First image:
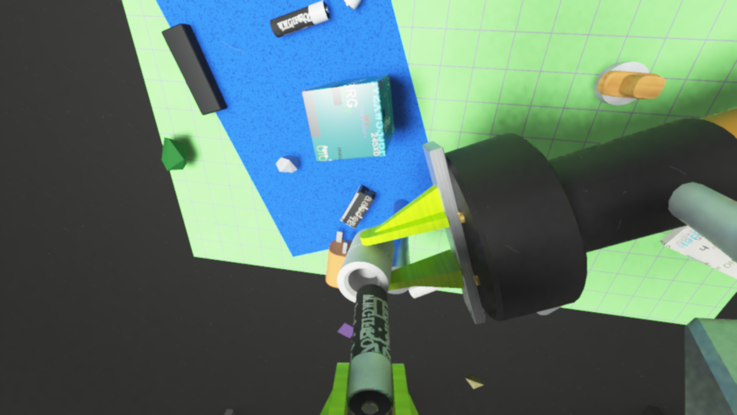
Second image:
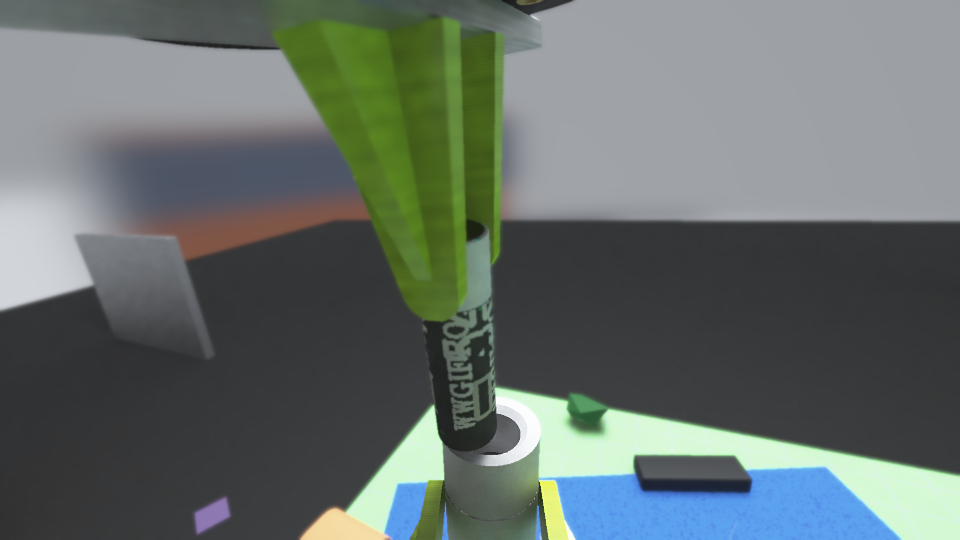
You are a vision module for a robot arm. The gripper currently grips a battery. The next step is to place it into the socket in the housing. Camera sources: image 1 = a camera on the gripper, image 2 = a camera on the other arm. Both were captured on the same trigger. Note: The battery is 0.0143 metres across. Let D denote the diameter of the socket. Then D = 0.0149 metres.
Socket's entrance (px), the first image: (362, 283)
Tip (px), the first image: (371, 296)
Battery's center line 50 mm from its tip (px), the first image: (369, 405)
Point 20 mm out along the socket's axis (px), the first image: (353, 315)
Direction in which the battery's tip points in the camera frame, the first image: [0.02, -0.39, 0.92]
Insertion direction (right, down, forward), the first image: [0.17, -0.40, 0.90]
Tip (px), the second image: (467, 426)
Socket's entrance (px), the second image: (490, 427)
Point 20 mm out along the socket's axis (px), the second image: (490, 356)
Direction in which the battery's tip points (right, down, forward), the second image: [0.05, 0.90, 0.44]
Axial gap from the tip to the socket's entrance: 3 mm
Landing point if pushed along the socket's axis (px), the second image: (467, 435)
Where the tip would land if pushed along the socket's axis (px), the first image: (372, 292)
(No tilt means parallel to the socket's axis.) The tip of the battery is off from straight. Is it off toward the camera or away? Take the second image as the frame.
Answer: away
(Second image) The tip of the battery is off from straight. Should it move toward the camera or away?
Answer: toward
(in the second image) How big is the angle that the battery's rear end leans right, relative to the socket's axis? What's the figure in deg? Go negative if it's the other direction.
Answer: -2
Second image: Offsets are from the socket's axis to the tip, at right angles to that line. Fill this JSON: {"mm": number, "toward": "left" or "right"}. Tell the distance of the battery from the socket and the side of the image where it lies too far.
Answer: {"mm": 6, "toward": "left"}
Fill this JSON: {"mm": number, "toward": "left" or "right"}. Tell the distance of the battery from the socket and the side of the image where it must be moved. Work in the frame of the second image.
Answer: {"mm": 6, "toward": "right"}
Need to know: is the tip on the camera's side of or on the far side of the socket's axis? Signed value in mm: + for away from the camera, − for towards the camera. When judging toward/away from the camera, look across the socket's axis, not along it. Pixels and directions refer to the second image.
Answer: -3
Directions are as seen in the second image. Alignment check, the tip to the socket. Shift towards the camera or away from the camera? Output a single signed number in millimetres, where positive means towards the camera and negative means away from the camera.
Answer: -3
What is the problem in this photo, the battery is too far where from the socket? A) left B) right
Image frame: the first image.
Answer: B
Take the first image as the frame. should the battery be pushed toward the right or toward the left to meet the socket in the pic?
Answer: toward the left
